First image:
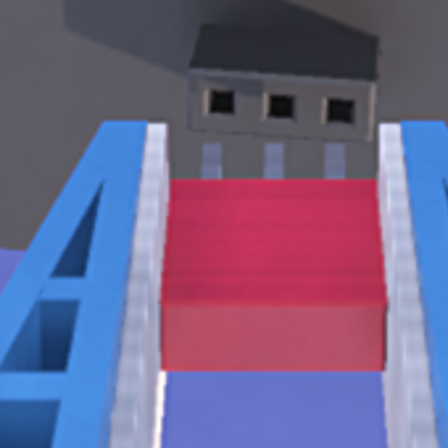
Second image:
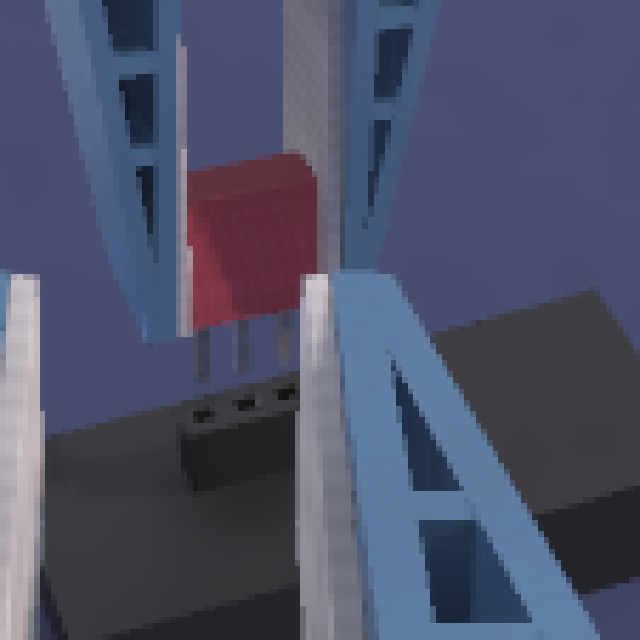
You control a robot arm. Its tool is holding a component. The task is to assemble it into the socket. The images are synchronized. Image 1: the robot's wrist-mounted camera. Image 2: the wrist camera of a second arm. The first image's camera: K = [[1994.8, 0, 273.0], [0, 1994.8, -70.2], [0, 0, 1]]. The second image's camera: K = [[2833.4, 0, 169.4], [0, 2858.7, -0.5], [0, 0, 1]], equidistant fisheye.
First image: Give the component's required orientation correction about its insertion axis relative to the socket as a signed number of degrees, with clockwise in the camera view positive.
2°
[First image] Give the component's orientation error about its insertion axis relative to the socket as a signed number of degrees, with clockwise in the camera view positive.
-2°
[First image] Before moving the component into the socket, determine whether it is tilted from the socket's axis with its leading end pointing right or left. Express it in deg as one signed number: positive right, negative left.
-5
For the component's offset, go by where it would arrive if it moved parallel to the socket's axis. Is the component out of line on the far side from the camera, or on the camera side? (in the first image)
On the far side from the camera, 1 mm.
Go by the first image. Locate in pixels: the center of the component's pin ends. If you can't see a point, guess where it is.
(273, 152)
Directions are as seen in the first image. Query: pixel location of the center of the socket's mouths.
(279, 108)
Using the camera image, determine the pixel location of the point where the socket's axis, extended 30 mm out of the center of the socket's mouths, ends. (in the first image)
(242, 302)
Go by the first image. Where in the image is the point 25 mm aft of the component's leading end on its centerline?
(273, 324)
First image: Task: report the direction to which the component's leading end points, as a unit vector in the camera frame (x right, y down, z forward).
[0.00, -0.39, 0.92]
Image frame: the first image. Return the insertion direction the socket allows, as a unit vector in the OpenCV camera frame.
[0.09, -0.39, 0.92]
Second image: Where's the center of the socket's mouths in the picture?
(244, 402)
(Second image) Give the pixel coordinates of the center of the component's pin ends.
(242, 369)
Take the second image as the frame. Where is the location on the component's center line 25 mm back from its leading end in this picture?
(240, 189)
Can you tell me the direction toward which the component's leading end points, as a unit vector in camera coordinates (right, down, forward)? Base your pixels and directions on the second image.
[0.03, 0.86, 0.50]
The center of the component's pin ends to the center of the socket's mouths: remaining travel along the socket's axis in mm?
6 mm
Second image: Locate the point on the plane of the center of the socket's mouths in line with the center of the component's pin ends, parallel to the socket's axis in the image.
(247, 407)
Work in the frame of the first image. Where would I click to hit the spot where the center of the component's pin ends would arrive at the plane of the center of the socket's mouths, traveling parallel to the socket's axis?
(279, 119)
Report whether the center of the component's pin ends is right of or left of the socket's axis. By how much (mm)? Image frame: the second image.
0 mm
